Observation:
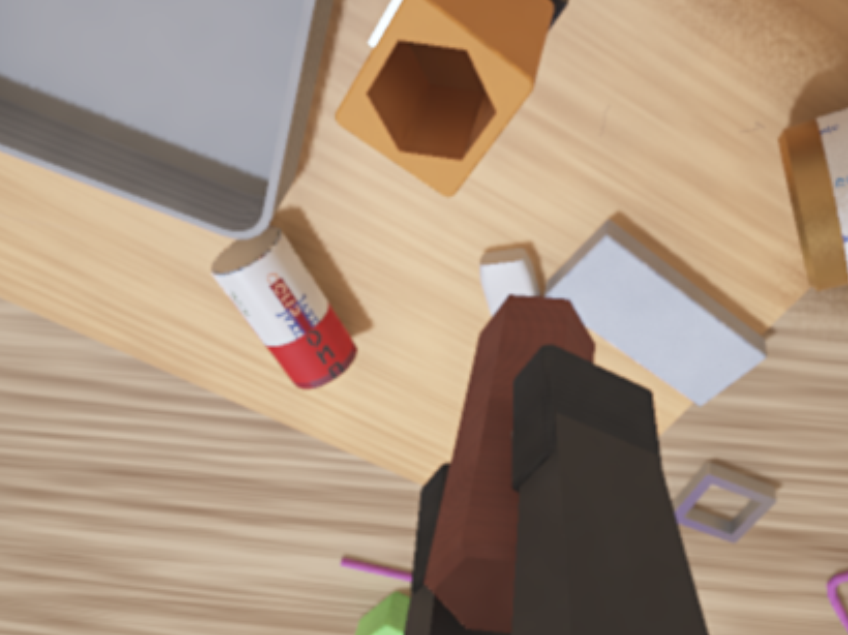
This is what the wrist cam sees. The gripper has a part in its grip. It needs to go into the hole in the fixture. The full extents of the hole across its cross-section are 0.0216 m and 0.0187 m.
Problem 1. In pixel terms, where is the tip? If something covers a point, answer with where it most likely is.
[537, 334]
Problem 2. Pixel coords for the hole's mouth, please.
[431, 103]
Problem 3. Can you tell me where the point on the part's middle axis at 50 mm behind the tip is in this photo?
[507, 549]
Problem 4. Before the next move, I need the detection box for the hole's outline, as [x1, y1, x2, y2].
[369, 40, 493, 159]
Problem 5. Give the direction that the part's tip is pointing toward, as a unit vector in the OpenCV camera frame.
[0.09, -0.68, 0.72]
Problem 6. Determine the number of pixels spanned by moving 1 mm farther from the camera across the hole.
5.8
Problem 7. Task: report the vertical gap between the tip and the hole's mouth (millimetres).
12.3 mm
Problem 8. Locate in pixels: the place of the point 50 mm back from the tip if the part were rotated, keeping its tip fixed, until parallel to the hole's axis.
[500, 555]
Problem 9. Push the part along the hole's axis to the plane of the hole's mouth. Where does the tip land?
[544, 294]
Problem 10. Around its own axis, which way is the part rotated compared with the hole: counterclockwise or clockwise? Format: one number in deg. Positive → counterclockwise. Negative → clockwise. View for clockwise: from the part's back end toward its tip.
4
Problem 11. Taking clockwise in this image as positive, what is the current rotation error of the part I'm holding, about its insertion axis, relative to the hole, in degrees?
-4°
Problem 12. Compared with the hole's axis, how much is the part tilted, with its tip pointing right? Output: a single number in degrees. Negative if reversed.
-1
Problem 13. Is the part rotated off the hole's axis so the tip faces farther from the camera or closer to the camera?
farther
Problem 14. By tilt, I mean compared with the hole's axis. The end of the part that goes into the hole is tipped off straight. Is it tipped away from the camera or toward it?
away
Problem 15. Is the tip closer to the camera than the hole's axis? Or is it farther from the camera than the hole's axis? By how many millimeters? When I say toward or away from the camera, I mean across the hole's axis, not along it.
farther, 30.1 mm
